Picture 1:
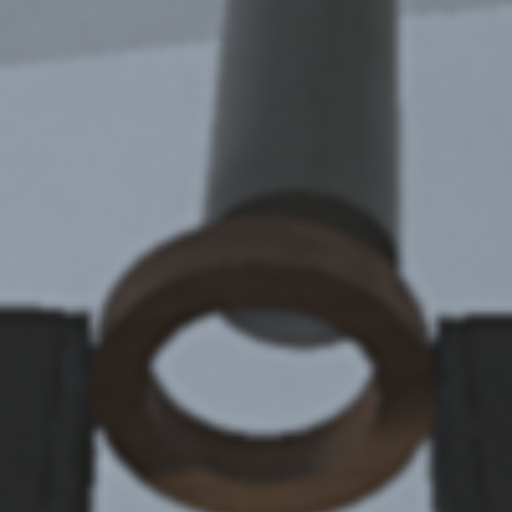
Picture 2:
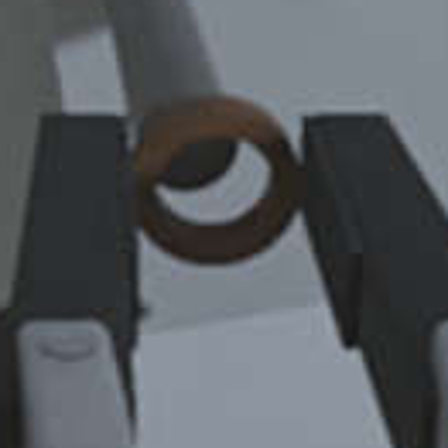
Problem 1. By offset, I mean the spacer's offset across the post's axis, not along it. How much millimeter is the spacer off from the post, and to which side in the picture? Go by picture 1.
1.8 mm to the left
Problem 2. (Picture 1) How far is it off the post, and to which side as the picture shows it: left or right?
1.8 mm to the left
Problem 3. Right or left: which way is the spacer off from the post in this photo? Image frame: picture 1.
It's off to the left.
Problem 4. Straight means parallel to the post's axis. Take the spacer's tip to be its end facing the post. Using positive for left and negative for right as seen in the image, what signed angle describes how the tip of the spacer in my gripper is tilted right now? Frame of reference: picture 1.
2°
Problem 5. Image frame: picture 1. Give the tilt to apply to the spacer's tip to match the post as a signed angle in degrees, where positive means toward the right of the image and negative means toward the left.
+2°
